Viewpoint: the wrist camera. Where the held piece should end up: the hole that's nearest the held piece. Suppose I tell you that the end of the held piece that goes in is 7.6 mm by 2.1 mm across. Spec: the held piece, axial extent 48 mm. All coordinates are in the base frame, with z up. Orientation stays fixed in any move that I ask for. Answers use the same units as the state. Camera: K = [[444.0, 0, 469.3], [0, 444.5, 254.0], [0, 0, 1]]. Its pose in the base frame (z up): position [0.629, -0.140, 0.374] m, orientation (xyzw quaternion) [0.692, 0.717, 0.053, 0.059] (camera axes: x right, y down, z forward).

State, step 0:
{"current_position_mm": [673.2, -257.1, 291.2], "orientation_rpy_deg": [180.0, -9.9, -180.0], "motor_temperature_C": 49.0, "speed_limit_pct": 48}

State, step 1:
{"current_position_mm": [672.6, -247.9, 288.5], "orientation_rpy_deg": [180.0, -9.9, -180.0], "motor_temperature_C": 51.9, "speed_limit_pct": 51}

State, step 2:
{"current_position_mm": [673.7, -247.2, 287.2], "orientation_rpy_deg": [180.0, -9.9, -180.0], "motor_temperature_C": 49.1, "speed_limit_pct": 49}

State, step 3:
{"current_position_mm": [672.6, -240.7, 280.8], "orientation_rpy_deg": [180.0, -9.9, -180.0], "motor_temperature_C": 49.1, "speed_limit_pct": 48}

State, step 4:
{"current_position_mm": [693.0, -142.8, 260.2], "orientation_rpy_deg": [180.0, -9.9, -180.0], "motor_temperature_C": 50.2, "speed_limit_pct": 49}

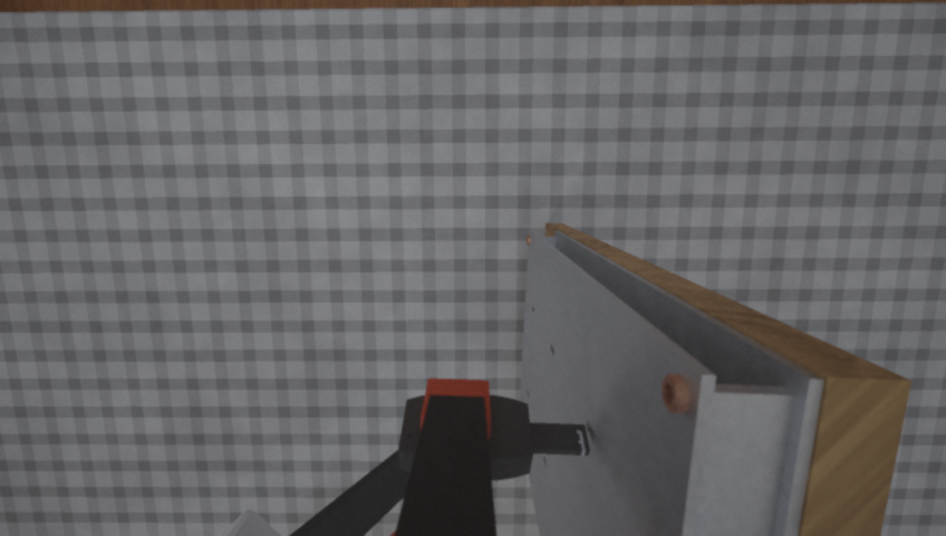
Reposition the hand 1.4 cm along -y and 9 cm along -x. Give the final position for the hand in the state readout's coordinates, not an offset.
[603.0, -156.8, 260.2]
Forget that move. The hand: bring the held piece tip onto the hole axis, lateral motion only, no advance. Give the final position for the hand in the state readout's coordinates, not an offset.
[691.5, -142.8, 258.5]
